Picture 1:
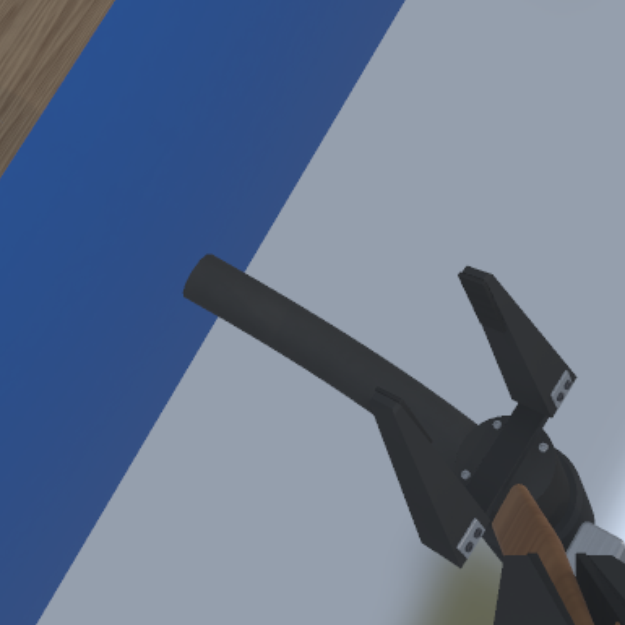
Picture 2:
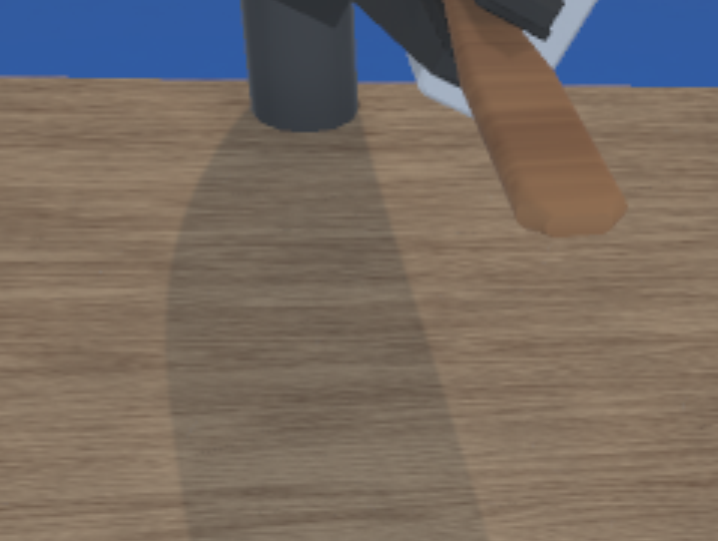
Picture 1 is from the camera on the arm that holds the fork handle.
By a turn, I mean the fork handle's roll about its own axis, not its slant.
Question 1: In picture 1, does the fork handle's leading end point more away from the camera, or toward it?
away

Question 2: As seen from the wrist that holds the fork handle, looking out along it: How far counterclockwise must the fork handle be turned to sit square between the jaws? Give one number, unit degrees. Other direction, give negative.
29

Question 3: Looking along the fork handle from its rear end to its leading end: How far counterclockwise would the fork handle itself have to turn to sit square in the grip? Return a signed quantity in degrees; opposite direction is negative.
29
